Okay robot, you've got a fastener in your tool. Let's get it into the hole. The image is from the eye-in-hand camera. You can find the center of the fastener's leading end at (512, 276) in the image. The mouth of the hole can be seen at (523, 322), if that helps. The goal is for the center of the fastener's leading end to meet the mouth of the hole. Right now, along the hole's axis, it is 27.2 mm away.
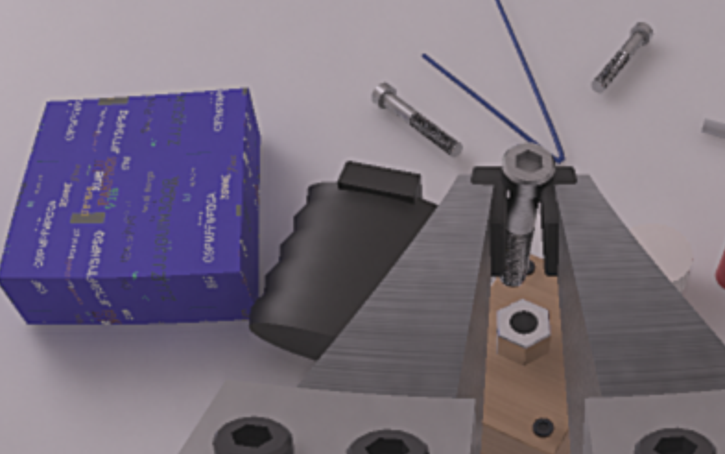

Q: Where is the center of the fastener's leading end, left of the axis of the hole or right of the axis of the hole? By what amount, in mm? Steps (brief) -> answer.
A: Tip at (512, 276), hole at (523, 322)
Gap along the axis ≈ 27.2 mm
Pushed straight in, it lands at (509, 338)
Its miss has a component of 13.4 px left
Scale that way ≈ 4.19 px/mm
Offset = 13.4 / 4.19 = 3.2 mm
So: 3.2 mm left

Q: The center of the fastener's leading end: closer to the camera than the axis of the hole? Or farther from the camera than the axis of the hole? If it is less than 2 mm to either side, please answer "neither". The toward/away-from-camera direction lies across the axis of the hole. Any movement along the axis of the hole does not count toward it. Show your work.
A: Tip at (512, 276), hole at (523, 322)
Gap along the axis ≈ 27.2 mm
Pushed straight in, it lands at (509, 338)
Its miss has a component of 16.4 px closer to the camera
Scale that way ≈ 3.47 px/mm
Offset = 16.4 / 3.47 = 4.7 mm
So: Closer

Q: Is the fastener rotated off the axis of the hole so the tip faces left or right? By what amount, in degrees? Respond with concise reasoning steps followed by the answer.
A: Tip at (512, 276)
30 mm back along its center line: (523, 200)
If it were straight, that would be at (516, 186)
The difference has a component of 8.2 px right
At about 5.43 px/mm, that's 8.2 / 5.43 = 1.5 mm
Its rear end leans asin(1.5 / 30) = 3° that way, so its tip points left
So: 3° left

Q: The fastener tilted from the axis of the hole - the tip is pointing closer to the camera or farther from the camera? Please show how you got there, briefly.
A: If it were straight, the fastener would be seen about 34° from end-on
It's seen about 28° from end-on
Its rear end leans 34 - 28 = 6° closer to the camera, so its tip points farther from the camera
So: Farther

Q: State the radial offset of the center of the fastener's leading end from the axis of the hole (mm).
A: 5.7
